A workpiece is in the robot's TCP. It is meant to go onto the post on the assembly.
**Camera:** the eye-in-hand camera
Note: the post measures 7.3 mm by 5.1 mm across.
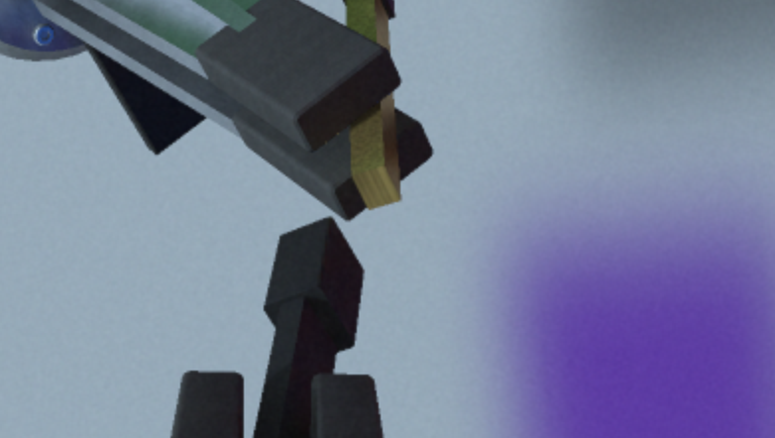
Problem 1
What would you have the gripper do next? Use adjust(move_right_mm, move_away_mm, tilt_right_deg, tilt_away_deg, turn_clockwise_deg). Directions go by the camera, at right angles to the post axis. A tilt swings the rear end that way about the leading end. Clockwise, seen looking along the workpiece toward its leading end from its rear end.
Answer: adjust(8.4, -11.2, 6, 10, 6)

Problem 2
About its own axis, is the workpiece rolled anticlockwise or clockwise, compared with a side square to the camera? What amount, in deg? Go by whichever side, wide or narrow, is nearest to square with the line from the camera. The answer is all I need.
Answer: anticlockwise, 36 degrees
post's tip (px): [376, 188]
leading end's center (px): [322, 253]
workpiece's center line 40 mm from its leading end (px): [291, 424]
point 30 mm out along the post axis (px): [384, 337]
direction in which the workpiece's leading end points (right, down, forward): [0.19, -0.56, 0.81]
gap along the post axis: 1.7 mm
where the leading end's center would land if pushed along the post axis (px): [322, 245]
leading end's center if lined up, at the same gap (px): [376, 196]
